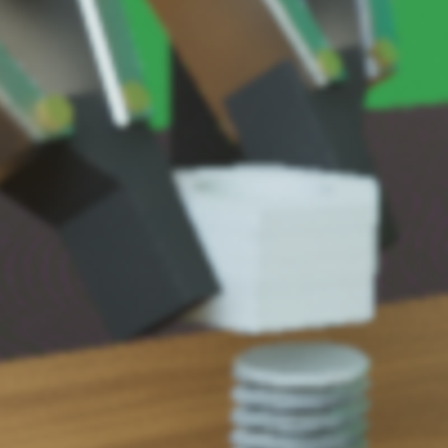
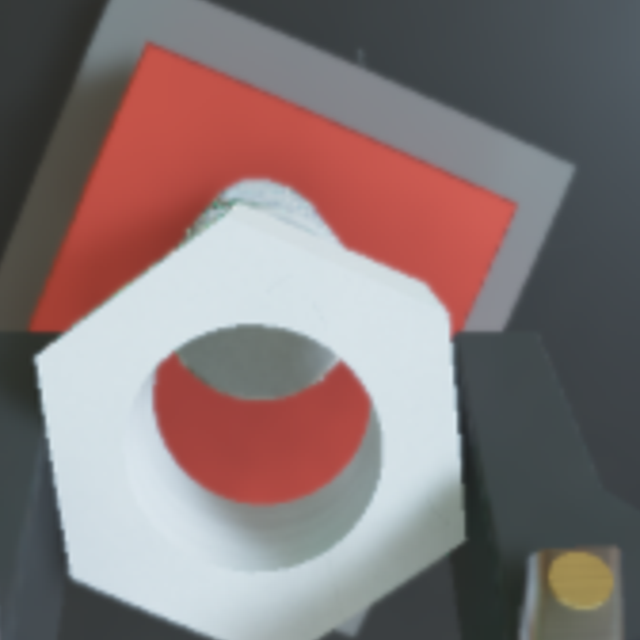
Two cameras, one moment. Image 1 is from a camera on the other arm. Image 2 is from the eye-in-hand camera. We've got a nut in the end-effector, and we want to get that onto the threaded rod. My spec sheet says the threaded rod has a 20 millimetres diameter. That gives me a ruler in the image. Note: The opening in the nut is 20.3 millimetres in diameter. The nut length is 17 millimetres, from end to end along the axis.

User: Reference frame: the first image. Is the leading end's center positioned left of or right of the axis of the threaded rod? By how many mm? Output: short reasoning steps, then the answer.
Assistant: Leading end at (259, 303), threaded rod at (302, 358)
Gap along the axis ≈ 7.0 mm
Pushed straight on, it lands at (258, 350)
Its miss has a component of 43.5 px left
Scale that way ≈ 6.97 px/mm
Offset = 43.5 / 6.97 = 6.2 mm
Answer: left, 6.2 mm
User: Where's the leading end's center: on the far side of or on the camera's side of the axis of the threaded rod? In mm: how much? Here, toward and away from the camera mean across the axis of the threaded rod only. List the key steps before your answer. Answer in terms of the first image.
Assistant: Leading end at (259, 303), threaded rod at (302, 358)
Gap along the axis ≈ 7.0 mm
Pushed straight on, it lands at (258, 350)
Its miss has a component of 8.9 px away from the camera
Scale that way ≈ 1.89 px/mm
Offset = 8.9 / 1.89 = 4.7 mm
Answer: far side, 4.7 mm
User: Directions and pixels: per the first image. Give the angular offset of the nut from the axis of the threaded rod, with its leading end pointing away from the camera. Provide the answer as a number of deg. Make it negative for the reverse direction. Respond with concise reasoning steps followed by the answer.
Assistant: If it were straight, the nut would be seen about 76° from end-on
It's seen about 77° from end-on
Its tail end leans 77 - 76 = 1° away from the camera, so its leading end points towards the camera
Answer: -1
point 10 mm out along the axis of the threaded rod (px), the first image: (303, 290)
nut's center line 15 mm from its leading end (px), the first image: (263, 201)
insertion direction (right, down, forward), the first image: [-0.03, 0.99, 0.10]
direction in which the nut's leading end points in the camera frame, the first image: [-0.05, 1.00, 0.07]
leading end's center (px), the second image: (261, 401)
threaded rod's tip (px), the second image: (259, 306)
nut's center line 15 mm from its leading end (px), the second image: (254, 445)
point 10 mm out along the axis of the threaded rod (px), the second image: (259, 323)
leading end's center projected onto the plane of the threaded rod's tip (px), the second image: (261, 384)
